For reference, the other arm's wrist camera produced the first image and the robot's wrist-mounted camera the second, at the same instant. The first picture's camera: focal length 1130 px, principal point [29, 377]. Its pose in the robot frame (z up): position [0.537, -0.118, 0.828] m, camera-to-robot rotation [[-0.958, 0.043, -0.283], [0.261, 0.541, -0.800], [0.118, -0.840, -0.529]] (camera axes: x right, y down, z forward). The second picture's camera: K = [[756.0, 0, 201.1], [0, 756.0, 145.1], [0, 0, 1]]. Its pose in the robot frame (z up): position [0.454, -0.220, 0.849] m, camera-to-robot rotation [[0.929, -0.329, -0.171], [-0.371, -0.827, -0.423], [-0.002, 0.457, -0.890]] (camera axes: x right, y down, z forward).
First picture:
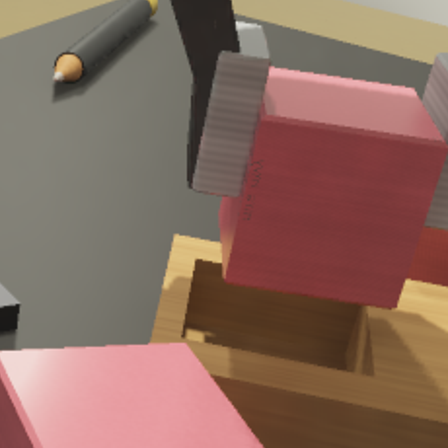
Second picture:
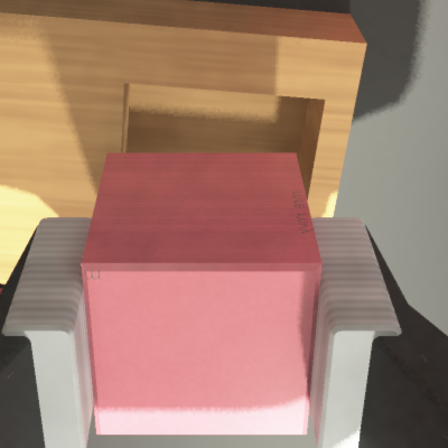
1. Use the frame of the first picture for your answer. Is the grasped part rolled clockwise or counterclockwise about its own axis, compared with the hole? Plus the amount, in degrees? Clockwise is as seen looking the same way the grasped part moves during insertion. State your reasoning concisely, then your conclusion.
Across its leading end, its midline runs from [224, 249] to [377, 273]
Matched to the hole, that would run from [224, 247] to [378, 276]
So it's rolled about 5° counterclockwise
=> counterclockwise, 5°

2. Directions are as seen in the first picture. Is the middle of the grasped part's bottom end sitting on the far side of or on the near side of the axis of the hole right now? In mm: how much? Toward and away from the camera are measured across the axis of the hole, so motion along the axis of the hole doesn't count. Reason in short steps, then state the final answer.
The first picture: leading end at [300, 261], hole at [278, 313]
The second picture: leading end at [201, 229], hole at [215, 178]
Let g be the gap along the axis, d the offset away from the first picture's camera, and s the offset to the right in the first picture
s ≈ 1.5 mm
In the first picture it looks 10.4 mm out along the axis: 0.9 g + 0.44 d = 10.4
In the second picture it looks 8.7 mm out along the axis: 0.5 g + 0.85 d - 0.2 s = 8.7
Solving: g = 9.0 mm, d = 5.3 mm
=> far side, 5.3 mm

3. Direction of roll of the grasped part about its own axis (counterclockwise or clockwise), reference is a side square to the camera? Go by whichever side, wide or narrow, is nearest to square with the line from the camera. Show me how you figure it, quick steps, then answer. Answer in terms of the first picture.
Across its leading end, its midline runs from [224, 249] to [377, 273]
Square to the camera, that would run from [225, 243] to [378, 280]
So it's rolled about 11° counterclockwise
=> counterclockwise
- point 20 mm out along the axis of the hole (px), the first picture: [304, 216]
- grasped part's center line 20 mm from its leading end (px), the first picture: [327, 161]
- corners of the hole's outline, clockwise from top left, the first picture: [195, 258], [365, 291], [375, 377], [181, 337]
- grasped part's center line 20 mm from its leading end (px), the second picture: [201, 304]
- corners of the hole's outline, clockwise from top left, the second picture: [124, 83], [325, 99], [296, 263], [116, 250]
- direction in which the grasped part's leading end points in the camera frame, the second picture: [0.00, -0.46, 0.89]
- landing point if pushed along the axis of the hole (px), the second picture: [201, 202]
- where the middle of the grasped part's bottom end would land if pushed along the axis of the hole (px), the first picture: [289, 303]

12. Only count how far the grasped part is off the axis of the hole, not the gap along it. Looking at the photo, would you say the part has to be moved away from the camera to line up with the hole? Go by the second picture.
No

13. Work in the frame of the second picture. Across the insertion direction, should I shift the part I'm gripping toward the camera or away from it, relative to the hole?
I should shift it toward the camera.
